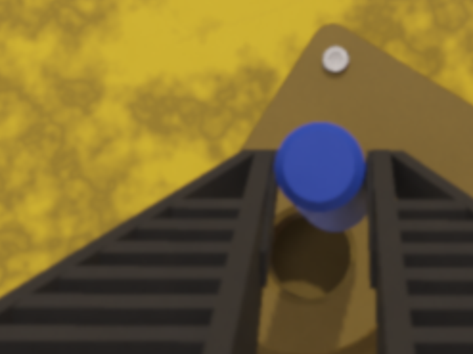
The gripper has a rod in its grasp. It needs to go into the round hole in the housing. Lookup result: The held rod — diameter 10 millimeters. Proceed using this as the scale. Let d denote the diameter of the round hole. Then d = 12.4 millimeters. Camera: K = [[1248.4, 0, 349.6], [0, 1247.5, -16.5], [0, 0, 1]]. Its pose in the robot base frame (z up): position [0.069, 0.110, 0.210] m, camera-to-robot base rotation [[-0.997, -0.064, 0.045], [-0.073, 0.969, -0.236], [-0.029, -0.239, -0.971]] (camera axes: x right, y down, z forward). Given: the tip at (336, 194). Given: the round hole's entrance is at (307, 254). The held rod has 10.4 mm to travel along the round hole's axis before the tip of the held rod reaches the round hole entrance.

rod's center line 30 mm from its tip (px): (321, 169)
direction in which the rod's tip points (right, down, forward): [0.05, 0.26, 0.97]
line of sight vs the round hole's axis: 4 degrees
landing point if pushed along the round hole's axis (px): (339, 200)

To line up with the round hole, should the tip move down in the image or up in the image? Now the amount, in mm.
down, 7.6 mm

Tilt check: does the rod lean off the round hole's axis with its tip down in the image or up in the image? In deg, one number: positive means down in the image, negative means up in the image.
1

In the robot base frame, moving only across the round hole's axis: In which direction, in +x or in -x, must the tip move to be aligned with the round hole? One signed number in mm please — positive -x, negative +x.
-4.0

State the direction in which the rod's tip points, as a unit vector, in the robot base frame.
[-0.02, 0.02, -1.00]

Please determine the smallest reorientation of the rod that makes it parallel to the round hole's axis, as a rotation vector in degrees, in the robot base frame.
[-1, -1, 0]

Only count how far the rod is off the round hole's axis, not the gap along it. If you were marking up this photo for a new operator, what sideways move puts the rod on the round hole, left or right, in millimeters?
Left, 4.5 mm

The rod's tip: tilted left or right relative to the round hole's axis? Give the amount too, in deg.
right, 1 degree

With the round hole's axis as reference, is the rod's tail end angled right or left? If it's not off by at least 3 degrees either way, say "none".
none

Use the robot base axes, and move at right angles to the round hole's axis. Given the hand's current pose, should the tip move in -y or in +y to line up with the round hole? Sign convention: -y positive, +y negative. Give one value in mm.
-7.9
